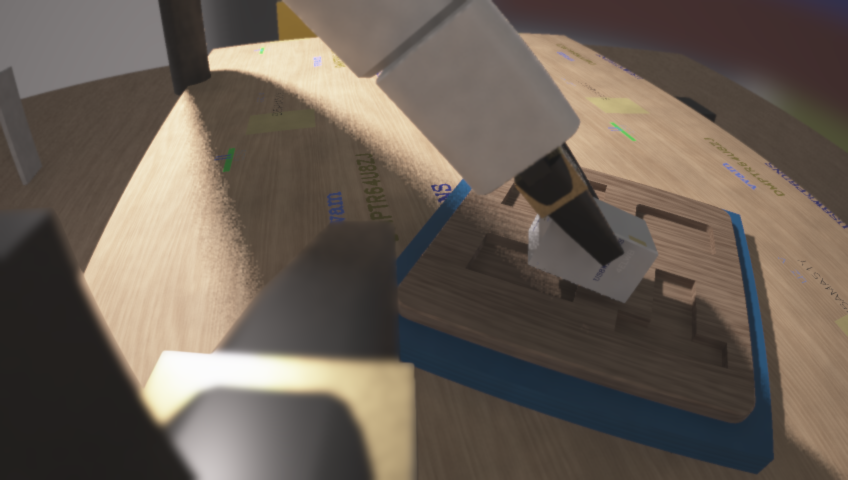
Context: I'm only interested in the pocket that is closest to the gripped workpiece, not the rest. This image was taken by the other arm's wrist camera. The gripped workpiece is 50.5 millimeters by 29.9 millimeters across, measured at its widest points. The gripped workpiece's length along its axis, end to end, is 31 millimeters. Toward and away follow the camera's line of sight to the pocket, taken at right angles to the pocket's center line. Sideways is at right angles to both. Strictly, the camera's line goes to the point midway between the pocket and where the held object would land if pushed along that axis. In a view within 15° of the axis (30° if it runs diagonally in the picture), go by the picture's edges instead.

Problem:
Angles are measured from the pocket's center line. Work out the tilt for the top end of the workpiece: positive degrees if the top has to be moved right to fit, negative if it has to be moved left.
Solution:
-14.1°

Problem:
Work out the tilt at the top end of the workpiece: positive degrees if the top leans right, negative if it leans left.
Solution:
+14.1°

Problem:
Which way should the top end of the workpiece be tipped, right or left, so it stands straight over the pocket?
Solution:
It should be tipped left.

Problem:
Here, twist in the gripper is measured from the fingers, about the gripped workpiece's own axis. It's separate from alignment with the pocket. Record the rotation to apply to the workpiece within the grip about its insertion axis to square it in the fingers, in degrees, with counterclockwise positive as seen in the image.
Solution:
+7.3°

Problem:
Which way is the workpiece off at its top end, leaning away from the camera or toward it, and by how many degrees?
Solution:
Away from the camera, 7.8°

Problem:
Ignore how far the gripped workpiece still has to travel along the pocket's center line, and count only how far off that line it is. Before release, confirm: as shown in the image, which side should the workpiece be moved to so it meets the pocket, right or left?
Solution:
Left

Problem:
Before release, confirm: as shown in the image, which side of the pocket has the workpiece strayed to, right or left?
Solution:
Right

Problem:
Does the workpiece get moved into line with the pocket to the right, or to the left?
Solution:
left

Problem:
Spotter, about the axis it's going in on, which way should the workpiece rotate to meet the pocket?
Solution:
Clockwise

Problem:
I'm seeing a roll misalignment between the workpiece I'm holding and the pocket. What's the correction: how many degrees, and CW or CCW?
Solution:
12.5° CW

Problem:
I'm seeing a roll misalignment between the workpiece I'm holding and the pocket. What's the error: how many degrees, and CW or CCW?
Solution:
12.5° CCW

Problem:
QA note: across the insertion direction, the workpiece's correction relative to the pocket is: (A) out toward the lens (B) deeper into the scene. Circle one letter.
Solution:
B

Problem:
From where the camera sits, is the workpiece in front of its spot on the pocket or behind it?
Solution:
in front
